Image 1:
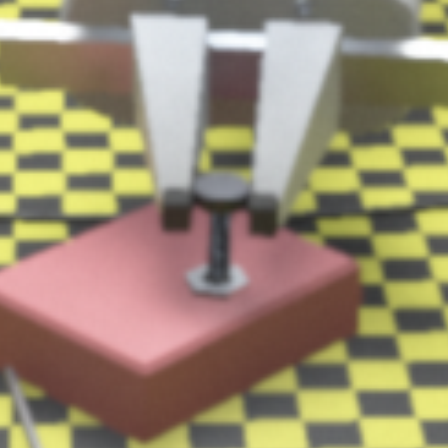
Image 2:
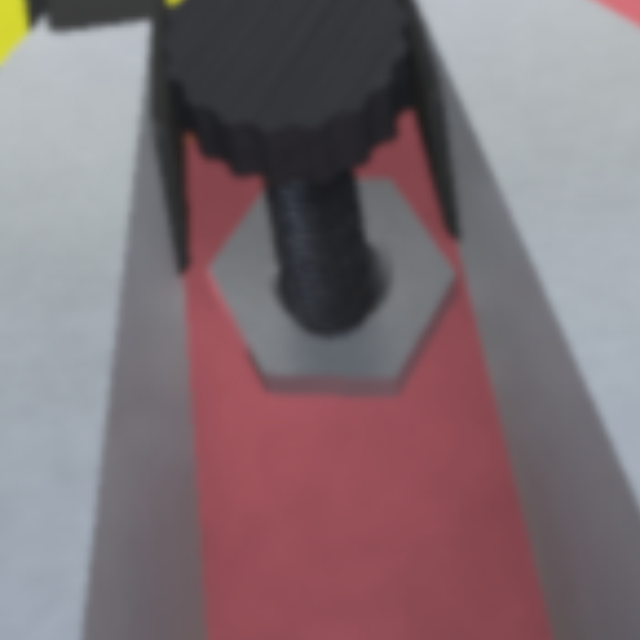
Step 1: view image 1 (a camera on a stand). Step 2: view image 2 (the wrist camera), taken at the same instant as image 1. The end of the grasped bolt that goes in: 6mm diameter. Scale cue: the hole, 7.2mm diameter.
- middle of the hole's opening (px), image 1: (217, 277)
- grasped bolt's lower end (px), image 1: (218, 273)
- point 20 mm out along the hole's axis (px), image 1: (218, 206)
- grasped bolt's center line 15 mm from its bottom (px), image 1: (220, 220)
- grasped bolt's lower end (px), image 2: (330, 299)
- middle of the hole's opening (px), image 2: (329, 271)
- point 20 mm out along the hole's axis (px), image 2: (299, 68)
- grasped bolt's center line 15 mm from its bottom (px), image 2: (303, 144)
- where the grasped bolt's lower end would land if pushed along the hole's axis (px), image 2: (330, 301)
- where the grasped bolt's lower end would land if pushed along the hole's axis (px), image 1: (218, 274)
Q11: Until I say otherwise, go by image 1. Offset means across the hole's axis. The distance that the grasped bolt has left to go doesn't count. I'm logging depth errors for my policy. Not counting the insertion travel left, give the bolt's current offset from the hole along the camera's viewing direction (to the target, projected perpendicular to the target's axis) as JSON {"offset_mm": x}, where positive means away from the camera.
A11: {"offset_mm": 2.1}
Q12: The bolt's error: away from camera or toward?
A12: Away from the camera.
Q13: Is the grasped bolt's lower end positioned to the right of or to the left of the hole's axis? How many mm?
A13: 0.4 mm right
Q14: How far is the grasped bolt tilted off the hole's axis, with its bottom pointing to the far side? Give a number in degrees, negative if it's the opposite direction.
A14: +2
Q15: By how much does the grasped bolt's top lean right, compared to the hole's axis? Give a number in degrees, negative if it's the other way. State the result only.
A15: +1
